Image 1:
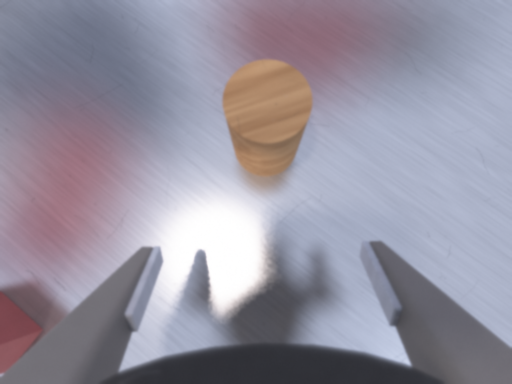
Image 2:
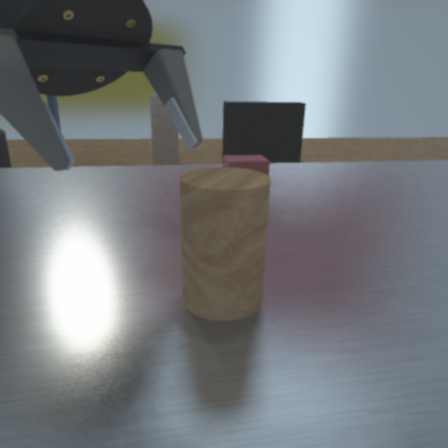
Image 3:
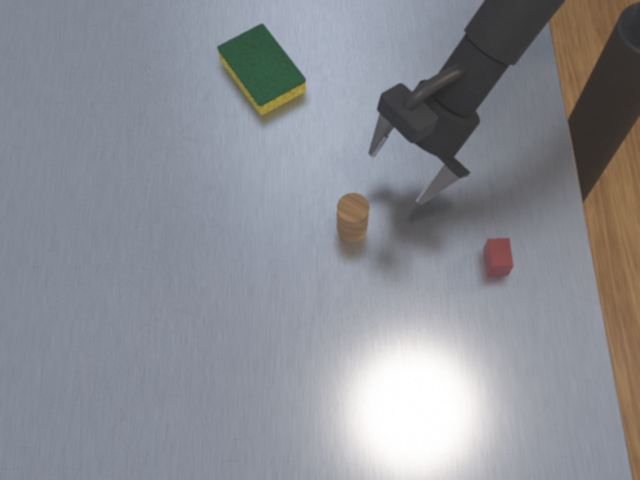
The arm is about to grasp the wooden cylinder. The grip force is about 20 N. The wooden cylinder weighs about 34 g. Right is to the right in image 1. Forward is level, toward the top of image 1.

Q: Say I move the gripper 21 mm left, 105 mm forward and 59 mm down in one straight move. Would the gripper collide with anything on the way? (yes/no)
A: yes

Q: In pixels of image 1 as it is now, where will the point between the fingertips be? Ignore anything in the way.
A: [226, 77]
